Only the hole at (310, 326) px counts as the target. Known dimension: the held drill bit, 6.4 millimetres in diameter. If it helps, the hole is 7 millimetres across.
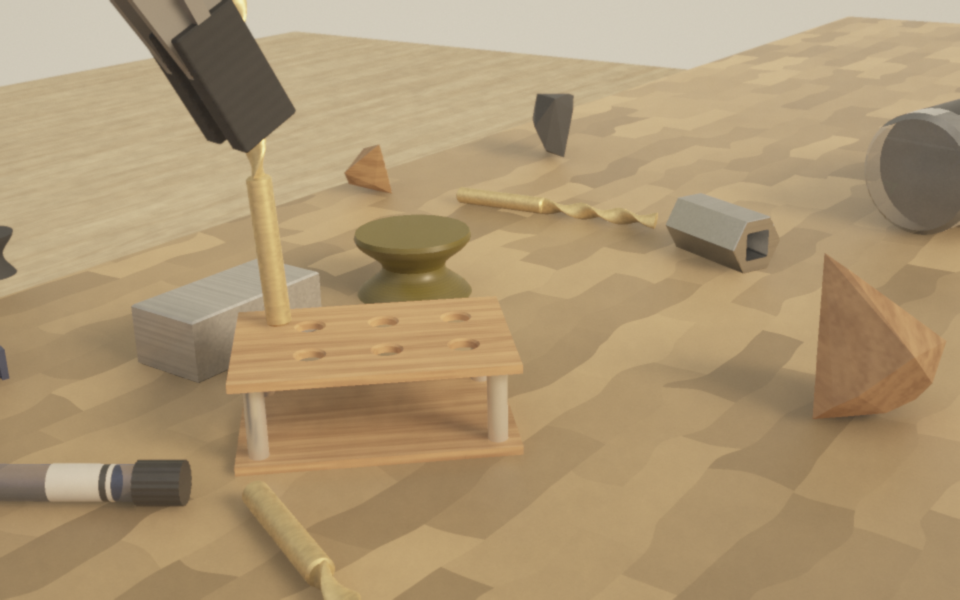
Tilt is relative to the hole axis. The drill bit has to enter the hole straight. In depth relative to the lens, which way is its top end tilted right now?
Away from the lens
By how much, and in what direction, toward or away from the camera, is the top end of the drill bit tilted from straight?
5° away from the camera
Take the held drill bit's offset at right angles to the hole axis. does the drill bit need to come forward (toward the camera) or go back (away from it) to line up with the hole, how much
forward, 2.5 mm
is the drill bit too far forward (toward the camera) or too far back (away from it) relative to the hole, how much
too far back, 2.5 mm
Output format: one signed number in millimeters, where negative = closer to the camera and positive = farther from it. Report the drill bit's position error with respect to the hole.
2.5
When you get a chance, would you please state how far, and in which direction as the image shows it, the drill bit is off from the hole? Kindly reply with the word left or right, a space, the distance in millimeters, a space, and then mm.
left 7.7 mm
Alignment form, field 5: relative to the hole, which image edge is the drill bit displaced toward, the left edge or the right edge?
Left edge
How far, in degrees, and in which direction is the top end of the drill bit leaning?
3° to the left
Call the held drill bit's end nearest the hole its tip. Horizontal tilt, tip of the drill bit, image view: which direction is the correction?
Left
